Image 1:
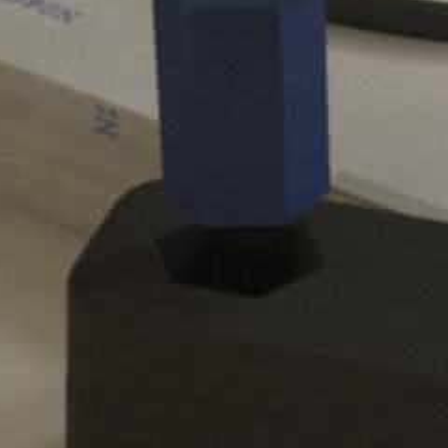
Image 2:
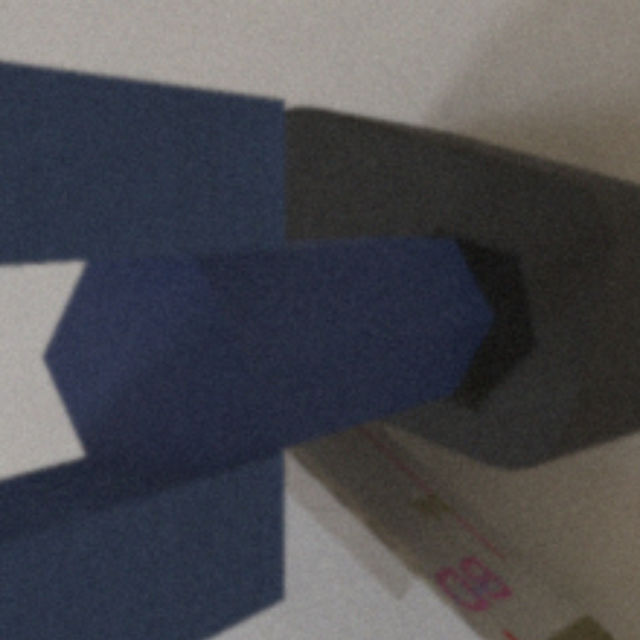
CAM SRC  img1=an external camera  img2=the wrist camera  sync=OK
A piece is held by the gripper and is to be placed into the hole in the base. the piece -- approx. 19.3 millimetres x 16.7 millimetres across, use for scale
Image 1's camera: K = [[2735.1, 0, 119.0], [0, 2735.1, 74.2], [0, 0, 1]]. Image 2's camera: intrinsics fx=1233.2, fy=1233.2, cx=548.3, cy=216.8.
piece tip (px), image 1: [246, 191]
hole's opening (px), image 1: [235, 248]
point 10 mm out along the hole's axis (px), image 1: [238, 174]
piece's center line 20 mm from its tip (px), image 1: [239, 33]
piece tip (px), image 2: [413, 314]
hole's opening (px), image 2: [459, 317]
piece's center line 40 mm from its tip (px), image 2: [173, 357]
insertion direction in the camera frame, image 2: [0.44, 0.03, 0.90]
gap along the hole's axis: 8.1 mm
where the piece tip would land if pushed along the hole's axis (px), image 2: [451, 311]
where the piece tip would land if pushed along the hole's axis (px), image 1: [244, 251]
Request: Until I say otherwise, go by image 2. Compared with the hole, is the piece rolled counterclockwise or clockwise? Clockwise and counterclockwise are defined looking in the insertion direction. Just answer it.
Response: counterclockwise
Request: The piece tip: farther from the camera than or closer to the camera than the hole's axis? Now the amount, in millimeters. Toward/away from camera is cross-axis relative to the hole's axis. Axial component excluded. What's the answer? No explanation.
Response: farther, 1.0 mm
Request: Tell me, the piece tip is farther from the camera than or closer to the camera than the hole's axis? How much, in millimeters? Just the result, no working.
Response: farther, 1.0 mm
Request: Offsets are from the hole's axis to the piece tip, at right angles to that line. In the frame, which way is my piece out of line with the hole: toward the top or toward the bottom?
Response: top
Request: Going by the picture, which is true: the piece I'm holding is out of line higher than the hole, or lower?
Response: higher
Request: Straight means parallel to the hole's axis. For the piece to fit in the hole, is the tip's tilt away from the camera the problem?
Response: Yes
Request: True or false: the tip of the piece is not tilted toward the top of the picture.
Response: False
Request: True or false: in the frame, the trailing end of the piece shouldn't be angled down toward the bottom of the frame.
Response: True
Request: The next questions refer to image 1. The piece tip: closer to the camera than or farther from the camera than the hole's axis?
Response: closer
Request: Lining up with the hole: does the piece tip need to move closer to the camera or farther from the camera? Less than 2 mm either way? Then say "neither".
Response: neither
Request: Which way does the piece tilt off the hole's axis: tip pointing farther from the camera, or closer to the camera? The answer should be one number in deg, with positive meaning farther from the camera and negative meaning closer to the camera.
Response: -2.5
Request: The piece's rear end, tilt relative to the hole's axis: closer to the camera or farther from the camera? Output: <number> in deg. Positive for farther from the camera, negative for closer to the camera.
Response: 2.5
